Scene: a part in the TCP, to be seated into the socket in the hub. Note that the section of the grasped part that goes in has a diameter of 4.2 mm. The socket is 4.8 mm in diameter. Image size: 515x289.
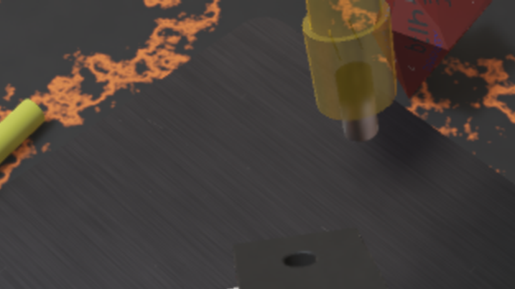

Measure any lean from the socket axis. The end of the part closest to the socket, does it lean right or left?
It leans right.

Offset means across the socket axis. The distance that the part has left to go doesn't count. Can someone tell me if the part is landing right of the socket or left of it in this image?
It's landing right of it.

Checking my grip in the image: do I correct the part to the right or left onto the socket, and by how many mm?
Left, 9.1 mm

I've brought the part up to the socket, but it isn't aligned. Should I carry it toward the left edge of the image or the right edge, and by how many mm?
The left edge, 9.1 mm

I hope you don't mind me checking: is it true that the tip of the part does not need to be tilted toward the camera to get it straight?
No

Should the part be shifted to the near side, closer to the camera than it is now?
No

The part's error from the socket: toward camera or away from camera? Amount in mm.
Toward camera, 1.8 mm.
